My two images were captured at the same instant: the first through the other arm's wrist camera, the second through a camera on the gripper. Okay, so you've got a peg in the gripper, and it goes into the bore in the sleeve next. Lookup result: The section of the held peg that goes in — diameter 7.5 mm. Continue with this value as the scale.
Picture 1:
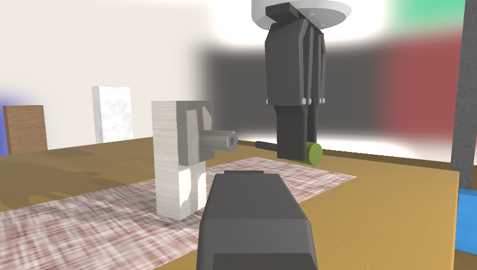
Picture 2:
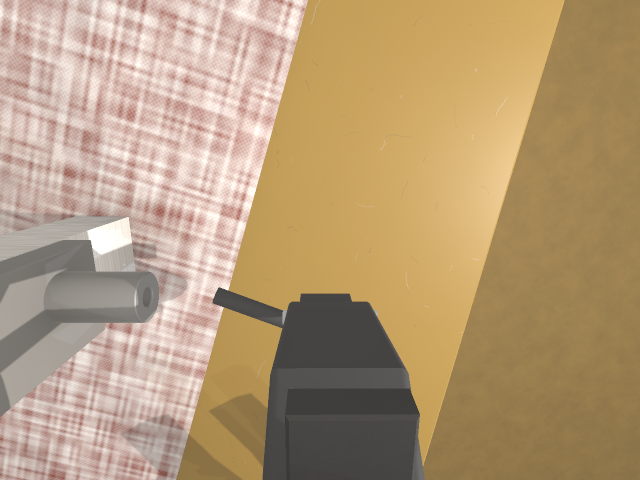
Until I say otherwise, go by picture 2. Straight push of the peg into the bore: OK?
Not yet. Tilt the peg's rear end 20.0° toward the top of the picture and 8.9° toward the viewer, pivoting on its tip. Shift the peg 0.08 cm toward the bottom of the picture and 0.08 cm toward the viewer. Then slide it straight in.
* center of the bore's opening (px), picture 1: (232, 141)
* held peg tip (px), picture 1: (257, 144)
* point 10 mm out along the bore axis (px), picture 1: (240, 142)
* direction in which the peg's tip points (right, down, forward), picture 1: [-0.63, -0.09, 0.77]
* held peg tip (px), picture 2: (215, 295)
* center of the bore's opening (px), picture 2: (148, 296)
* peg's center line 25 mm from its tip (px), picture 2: (268, 314)
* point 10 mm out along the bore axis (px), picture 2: (171, 296)
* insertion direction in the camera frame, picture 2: [-1.00, 0.00, -0.01]
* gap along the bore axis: 2.94 cm
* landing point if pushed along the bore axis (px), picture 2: (149, 295)
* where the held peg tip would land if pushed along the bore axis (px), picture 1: (232, 142)
